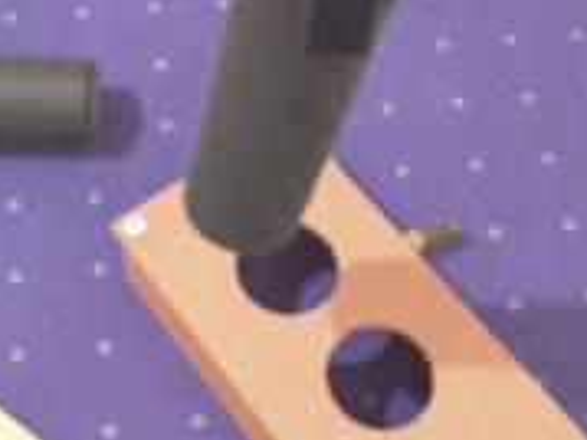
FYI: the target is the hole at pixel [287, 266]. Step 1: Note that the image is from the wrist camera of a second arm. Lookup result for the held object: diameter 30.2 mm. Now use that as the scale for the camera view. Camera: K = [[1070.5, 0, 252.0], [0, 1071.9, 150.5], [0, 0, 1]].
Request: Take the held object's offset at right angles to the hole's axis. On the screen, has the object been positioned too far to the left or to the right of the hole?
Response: It has been positioned too far to the left.
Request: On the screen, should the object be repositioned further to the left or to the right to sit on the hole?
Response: It should be repositioned further to the right.
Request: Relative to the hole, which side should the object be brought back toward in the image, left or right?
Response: Right
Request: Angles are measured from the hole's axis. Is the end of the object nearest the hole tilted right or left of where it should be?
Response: left
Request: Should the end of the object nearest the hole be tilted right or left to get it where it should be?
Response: right
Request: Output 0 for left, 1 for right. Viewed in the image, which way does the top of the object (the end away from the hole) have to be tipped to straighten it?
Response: 0
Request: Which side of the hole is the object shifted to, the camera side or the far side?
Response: The camera side, 13.8 mm.
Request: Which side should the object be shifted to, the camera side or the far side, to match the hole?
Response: The far side, 13.8 mm.
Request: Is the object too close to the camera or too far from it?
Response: Too close
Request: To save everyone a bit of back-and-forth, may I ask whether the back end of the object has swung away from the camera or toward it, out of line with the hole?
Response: Away
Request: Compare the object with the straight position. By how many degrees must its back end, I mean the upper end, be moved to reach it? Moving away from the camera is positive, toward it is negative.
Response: -5°
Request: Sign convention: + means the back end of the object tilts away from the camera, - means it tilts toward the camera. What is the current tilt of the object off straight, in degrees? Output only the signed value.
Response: +5
